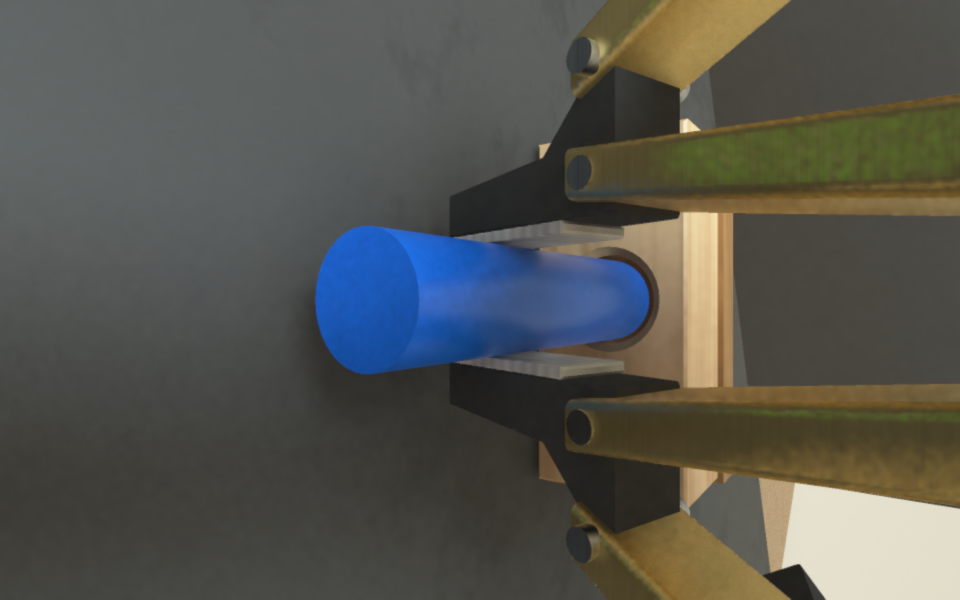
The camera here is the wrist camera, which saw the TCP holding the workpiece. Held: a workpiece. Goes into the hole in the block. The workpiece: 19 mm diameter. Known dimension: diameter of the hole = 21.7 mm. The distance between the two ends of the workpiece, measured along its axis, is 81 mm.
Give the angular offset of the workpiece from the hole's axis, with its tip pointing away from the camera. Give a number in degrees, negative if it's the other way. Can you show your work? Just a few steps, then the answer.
If it were straight, the workpiece would be seen about 23° from end-on
It's seen about 23° from end-on
Its tail end leans 23 - 23 = 0°
So: 0
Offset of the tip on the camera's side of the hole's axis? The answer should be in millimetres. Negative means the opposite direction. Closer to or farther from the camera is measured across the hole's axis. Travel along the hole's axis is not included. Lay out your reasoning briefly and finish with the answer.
Tip at [610, 300], hole at [607, 299]
Gap along the axis ≈ 0.2 mm
Pushed straight in, it lands at [610, 300]
Its miss has a component of 3.7 px towards the camera
Scale that way ≈ 3.88 px/mm
Offset = 3.7 / 3.88 = 1.0 mm
So: 1.0
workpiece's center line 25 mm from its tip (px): [563, 300]
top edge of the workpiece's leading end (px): [610, 261]
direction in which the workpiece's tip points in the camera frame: [0.58, 0.00, 0.81]
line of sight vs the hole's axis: 23°
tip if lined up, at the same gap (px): [606, 299]
